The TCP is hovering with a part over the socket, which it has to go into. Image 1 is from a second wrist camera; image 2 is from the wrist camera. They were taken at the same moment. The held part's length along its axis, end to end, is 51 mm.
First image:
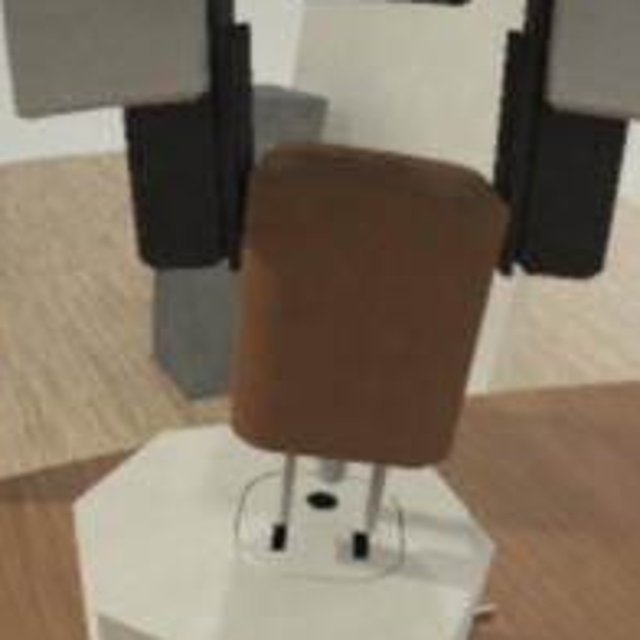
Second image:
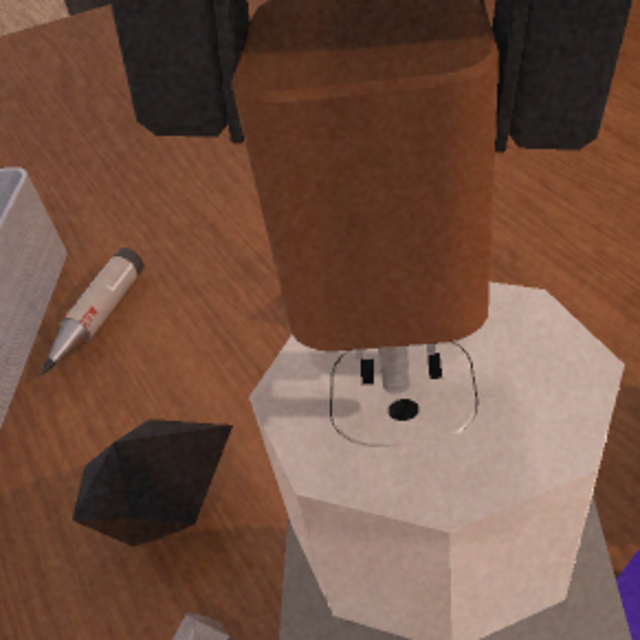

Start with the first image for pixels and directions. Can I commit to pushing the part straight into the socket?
Not yet. Shift the part 0.8 mm to the left and 0.6 mm further from the camera. Then slide it straight in.
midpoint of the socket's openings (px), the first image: (321, 521)
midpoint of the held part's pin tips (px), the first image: (329, 498)
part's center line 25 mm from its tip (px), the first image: (351, 350)
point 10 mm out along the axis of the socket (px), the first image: (328, 468)
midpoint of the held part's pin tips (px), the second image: (395, 364)
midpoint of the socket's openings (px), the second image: (402, 387)
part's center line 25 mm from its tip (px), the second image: (383, 233)
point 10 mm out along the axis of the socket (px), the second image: (398, 343)
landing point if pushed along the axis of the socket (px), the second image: (398, 385)
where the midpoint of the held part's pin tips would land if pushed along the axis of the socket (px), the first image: (325, 524)
